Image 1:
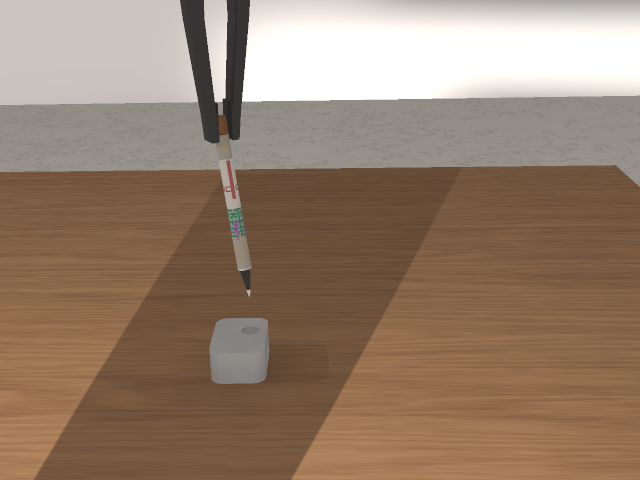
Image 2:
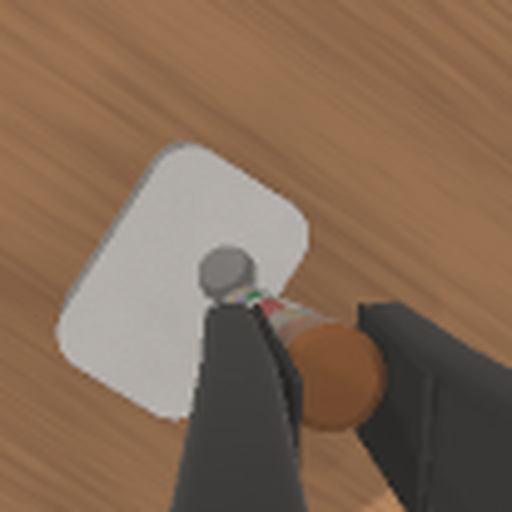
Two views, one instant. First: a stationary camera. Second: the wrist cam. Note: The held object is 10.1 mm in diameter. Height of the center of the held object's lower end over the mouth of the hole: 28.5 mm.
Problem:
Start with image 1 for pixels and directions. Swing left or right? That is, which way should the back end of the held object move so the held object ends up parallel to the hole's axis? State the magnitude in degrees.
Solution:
Right, 6.5°
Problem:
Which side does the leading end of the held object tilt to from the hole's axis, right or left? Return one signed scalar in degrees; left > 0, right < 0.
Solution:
-6.5
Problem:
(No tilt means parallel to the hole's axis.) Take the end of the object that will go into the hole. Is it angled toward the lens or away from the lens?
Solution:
Toward the lens
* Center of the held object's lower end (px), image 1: [249, 296]
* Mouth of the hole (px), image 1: [250, 330]
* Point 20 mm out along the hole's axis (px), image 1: [248, 305]
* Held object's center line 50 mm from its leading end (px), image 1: [238, 230]
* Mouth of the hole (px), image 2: [227, 275]
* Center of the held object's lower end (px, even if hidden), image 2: [241, 307]
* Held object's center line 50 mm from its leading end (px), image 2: [260, 322]
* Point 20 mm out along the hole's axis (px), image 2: [237, 291]
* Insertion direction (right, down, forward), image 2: [-0.04, -0.13, 0.99]
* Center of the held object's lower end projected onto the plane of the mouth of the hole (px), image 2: [227, 283]
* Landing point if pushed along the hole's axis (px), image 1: [251, 331]
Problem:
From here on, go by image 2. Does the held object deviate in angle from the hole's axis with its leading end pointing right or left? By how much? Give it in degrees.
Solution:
Right, 3.0°
